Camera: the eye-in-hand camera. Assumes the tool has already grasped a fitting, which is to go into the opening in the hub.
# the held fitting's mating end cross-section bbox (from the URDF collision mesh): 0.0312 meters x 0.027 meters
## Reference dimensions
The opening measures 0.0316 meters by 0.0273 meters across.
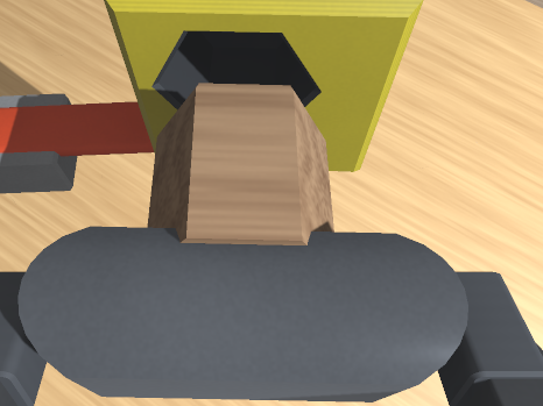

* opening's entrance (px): (235, 89)
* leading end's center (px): (241, 131)
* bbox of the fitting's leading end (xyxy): [166, 83, 317, 169]
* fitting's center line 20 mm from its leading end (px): (240, 228)
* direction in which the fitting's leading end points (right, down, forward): [0.02, -0.88, 0.47]
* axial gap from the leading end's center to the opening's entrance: 10.9 mm
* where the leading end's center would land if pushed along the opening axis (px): (245, 86)
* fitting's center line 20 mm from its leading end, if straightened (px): (233, 229)
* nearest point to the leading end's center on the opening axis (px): (231, 134)

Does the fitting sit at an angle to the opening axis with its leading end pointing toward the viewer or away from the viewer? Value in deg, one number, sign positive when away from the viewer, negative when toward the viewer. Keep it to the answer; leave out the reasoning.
1

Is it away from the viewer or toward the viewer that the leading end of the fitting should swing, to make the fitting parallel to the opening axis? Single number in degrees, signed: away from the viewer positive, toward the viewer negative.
-1

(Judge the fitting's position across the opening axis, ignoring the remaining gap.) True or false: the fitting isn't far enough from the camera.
True

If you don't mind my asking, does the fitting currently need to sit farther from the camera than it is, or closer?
farther

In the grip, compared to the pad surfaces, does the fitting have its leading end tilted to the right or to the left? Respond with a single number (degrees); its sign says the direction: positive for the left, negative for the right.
-1

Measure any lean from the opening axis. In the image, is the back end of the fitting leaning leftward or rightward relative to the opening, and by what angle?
Rightward, 4°

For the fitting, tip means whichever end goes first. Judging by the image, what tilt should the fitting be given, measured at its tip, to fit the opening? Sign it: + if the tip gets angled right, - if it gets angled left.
4°

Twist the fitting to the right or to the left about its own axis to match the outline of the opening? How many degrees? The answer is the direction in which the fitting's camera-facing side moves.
4° left

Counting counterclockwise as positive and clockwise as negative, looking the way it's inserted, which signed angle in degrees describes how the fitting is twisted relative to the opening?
-4°
